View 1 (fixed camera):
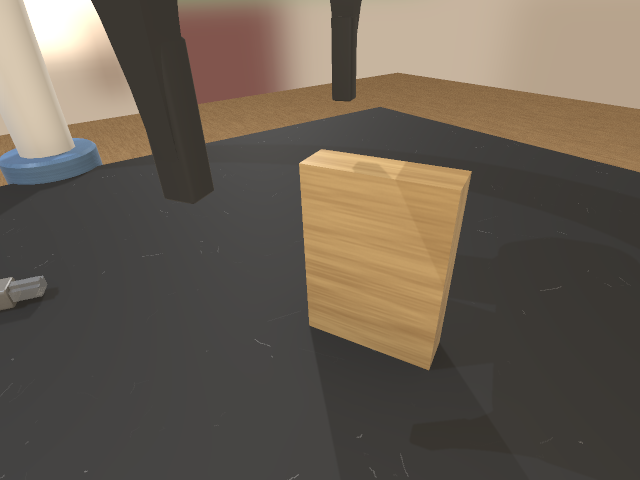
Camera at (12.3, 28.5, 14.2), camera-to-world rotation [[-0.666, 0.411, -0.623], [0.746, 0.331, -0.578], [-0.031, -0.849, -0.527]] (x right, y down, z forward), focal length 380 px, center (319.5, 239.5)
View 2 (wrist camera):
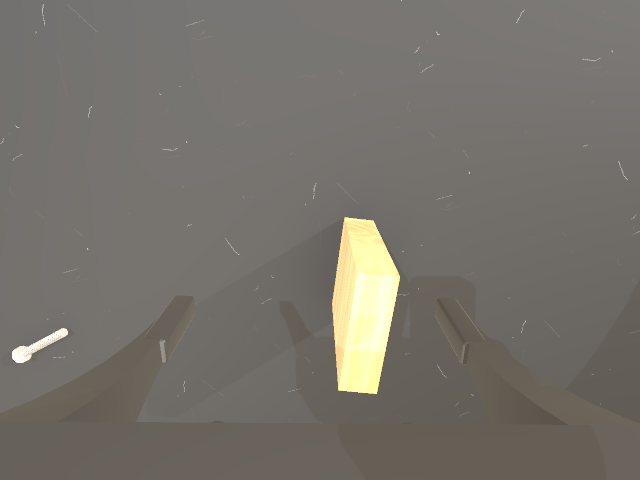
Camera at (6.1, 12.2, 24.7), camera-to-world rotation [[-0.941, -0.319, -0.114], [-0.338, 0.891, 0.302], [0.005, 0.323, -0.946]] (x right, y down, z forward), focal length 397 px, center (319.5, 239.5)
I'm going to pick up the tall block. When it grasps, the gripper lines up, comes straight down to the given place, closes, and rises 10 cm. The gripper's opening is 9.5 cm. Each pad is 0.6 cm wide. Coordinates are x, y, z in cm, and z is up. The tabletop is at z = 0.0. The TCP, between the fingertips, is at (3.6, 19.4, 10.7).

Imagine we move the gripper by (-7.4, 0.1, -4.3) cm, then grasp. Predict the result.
A finger hits the tall block on the way in.
